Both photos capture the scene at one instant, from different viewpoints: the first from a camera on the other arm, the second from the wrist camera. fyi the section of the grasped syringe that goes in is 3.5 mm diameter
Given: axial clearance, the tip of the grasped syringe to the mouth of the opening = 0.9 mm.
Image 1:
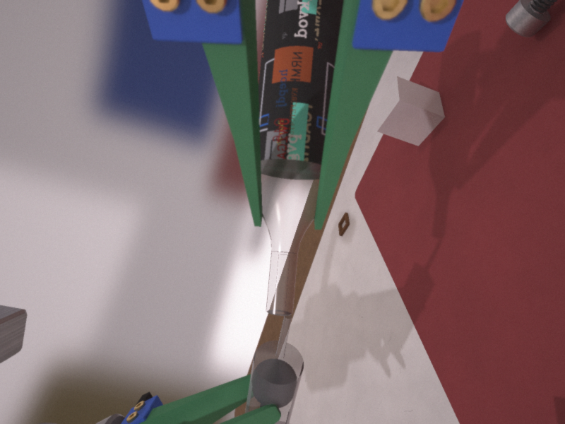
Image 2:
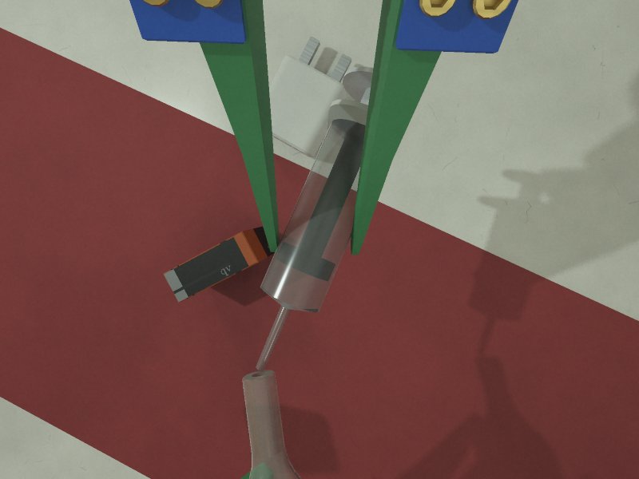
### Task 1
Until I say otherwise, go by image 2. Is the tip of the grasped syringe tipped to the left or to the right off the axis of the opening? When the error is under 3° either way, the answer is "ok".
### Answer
Left
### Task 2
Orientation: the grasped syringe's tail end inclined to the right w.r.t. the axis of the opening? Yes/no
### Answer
Yes
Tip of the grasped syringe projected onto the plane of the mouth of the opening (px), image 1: x=288, y=313
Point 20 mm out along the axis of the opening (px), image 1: x=274, y=368
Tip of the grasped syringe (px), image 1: x=288, y=316
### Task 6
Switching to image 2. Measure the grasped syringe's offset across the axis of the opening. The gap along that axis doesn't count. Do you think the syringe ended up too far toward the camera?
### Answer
No
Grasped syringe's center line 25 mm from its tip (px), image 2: x=290, y=297
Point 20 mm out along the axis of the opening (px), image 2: x=250, y=311
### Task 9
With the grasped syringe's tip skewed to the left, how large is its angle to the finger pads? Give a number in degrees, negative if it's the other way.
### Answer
+21.4
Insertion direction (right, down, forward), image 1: [0.09, -0.99, 0.10]
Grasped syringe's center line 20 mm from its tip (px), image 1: x=280, y=352
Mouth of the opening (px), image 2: x=258, y=374
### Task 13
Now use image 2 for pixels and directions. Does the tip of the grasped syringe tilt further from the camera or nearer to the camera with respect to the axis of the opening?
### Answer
Further
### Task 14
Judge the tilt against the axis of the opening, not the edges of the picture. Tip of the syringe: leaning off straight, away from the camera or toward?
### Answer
Away
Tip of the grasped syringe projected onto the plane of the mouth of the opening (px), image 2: x=260, y=371
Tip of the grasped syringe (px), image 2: x=259, y=368
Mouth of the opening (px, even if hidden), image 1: x=279, y=312
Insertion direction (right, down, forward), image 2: [0.15, 0.98, -0.09]
